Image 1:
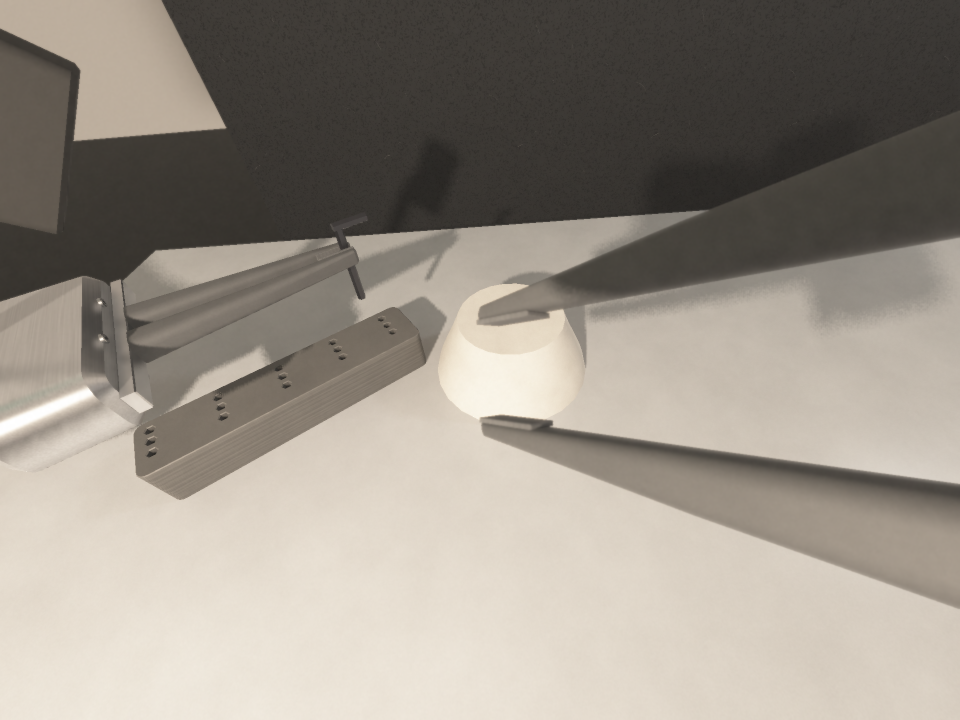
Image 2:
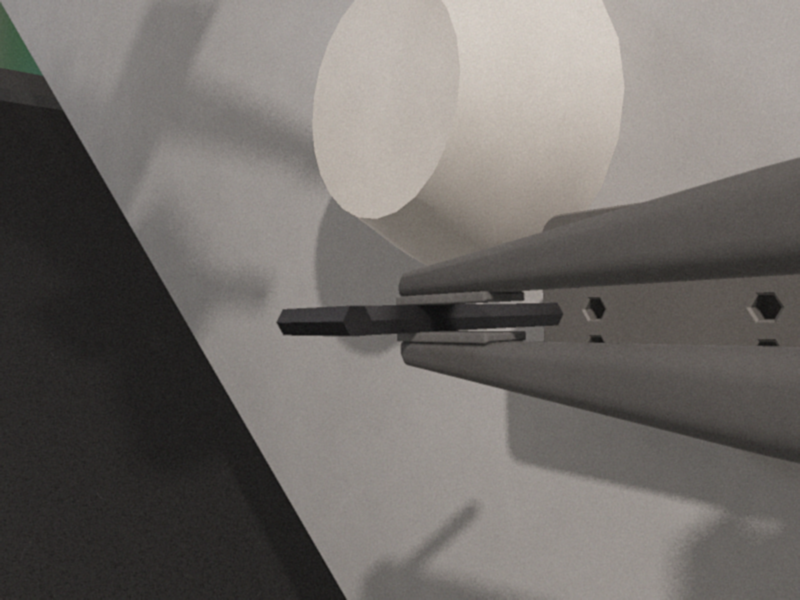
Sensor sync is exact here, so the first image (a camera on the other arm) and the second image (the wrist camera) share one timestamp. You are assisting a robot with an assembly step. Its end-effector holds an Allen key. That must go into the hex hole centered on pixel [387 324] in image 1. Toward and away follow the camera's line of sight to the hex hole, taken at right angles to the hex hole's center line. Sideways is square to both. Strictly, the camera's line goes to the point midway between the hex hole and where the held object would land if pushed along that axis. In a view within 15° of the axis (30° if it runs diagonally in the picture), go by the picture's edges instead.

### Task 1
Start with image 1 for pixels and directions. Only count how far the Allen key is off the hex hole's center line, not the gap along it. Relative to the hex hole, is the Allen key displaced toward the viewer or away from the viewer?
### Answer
Toward the viewer
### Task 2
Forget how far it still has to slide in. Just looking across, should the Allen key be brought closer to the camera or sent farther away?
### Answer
farther away
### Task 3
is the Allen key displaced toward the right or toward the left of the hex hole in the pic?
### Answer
toward the left
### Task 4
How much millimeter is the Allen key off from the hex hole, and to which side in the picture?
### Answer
10 mm to the left
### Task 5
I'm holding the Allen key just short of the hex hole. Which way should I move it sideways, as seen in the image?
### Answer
Right.
